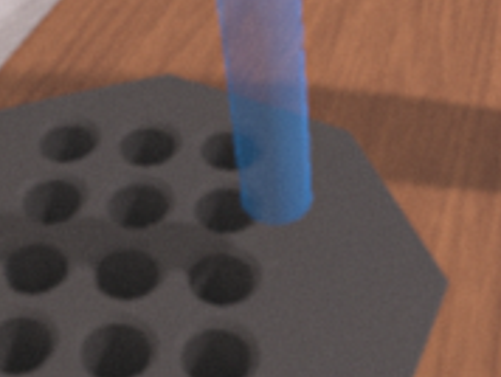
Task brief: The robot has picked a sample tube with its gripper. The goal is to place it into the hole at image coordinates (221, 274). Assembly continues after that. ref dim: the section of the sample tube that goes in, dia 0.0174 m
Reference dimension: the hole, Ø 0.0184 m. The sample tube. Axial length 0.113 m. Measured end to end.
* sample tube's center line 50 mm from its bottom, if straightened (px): [294, 44]
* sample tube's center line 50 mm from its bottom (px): [263, 46]
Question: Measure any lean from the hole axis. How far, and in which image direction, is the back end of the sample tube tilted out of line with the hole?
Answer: 8° to the left
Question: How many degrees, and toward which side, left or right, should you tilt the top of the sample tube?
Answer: 8 degrees, right
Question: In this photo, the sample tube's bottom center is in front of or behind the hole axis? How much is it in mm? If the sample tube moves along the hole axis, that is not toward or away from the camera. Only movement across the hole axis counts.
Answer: behind, 9.3 mm
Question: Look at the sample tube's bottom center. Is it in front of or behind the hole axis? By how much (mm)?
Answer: behind, 9.3 mm
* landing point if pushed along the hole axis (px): [271, 252]
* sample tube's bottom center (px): [277, 202]
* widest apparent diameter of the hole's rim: 68 px
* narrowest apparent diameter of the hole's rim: 52 px
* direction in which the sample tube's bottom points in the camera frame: [0.08, 0.64, 0.76]
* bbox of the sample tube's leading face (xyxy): [247, 181, 307, 224]
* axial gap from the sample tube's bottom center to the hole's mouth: 19.9 mm
